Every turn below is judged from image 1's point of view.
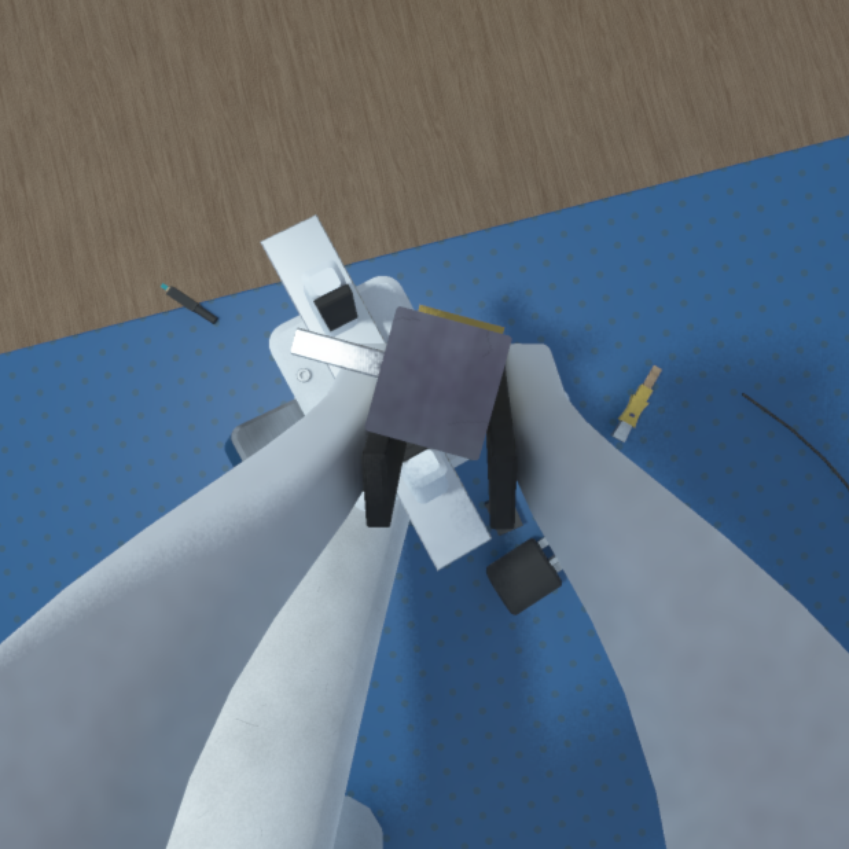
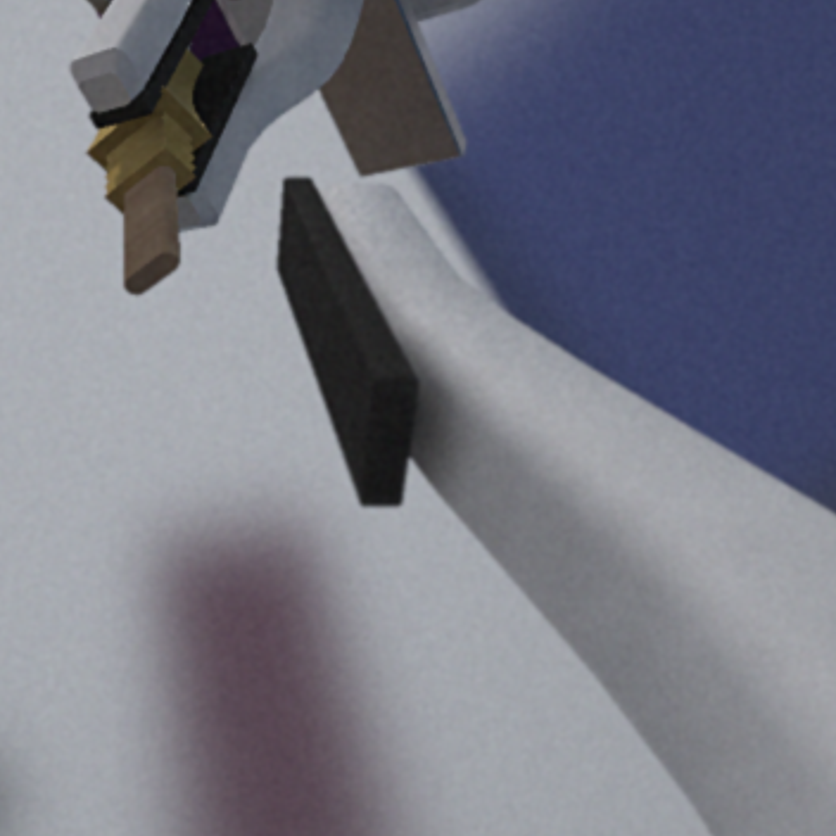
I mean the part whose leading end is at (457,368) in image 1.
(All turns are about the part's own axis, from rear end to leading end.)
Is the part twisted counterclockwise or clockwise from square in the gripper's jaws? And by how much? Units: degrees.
15 degrees clockwise
